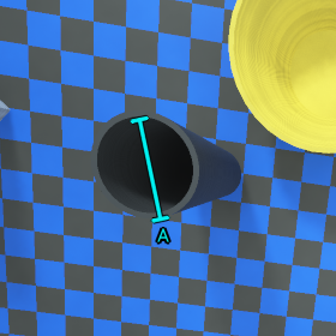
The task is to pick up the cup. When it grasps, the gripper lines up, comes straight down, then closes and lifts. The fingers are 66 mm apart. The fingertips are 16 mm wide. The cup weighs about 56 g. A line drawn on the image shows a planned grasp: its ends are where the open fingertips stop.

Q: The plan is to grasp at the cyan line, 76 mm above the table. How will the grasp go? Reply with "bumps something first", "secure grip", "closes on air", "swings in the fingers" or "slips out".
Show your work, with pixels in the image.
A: Open fingertips: (139, 119) and (160, 219)
Way in: clear.
The fingers overlap it by 28 mm from their tips.
Width at the pads: 59 mm
Once gripped, the pads press on it about 10° from head-on.
Weight: about 56 g
Center of mass: (189, 170), 15 mm horizontally from the middle of where it's gripped
The pads can hold that.
Answer: secure grip
